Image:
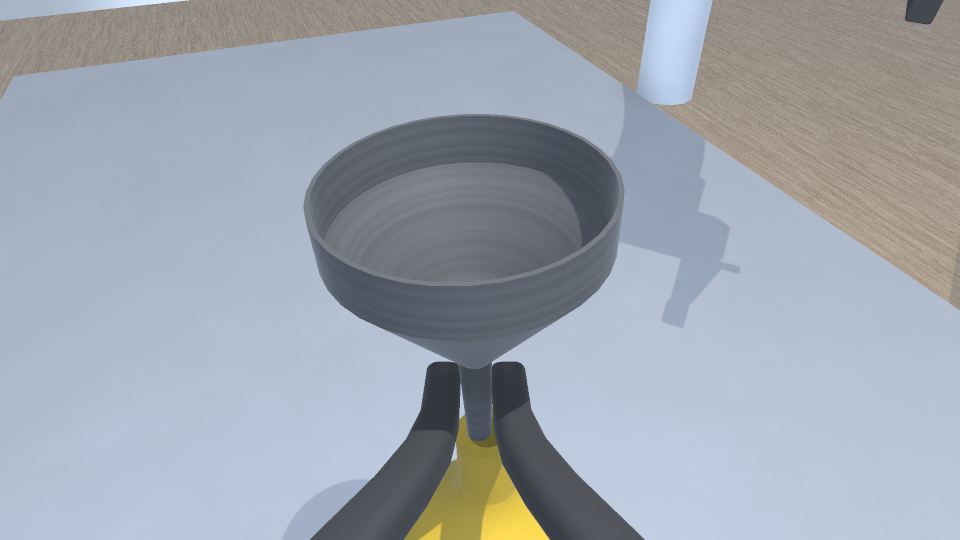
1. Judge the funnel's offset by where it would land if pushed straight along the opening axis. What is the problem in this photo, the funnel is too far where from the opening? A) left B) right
A
